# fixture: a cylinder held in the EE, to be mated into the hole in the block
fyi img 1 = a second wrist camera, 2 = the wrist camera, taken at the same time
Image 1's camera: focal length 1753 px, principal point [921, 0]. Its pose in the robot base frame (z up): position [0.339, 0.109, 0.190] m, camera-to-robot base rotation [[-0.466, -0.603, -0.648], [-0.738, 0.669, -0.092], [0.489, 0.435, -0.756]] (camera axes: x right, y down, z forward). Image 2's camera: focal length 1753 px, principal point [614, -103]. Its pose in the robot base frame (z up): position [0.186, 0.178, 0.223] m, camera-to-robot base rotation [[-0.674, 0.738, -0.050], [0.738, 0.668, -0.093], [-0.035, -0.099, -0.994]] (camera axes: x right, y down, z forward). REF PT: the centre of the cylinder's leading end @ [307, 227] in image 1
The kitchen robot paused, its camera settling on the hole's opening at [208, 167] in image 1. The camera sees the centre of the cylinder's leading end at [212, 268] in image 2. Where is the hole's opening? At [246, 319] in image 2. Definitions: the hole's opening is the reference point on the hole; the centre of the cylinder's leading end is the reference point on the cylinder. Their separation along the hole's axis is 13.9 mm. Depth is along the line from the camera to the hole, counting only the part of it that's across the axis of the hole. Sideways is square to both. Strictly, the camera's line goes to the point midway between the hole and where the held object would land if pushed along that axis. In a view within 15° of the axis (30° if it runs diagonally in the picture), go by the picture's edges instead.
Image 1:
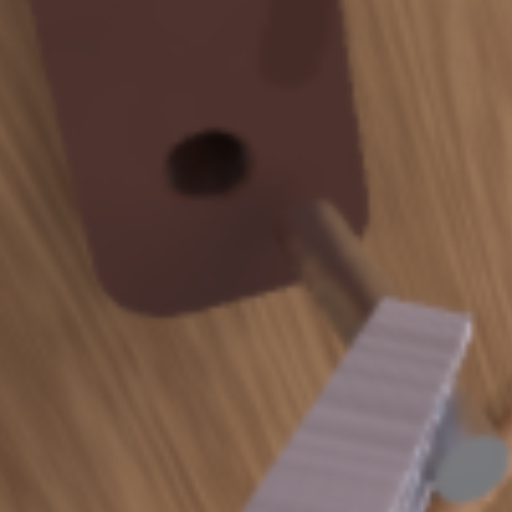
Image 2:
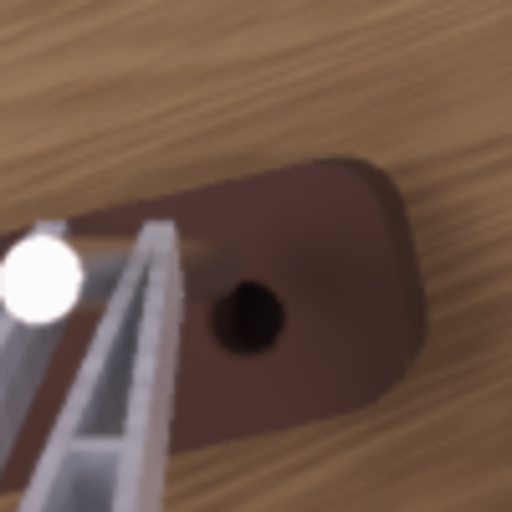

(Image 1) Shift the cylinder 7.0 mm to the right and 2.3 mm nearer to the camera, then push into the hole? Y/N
No. That move goes the wrong way. Tilt the cylinder's rear end 6 deg to the left, pivoting on its tip. Shift the cylinder 7.0 mm to the left and 2.3 mm nearer to the camera. Then push it straight in.
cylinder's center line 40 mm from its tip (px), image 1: [452, 438]
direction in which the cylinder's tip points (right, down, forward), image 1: [-0.58, -0.37, 0.73]
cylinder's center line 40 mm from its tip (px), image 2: [63, 278]
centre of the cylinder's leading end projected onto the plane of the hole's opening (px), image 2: [243, 255]
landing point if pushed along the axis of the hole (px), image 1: [279, 160]
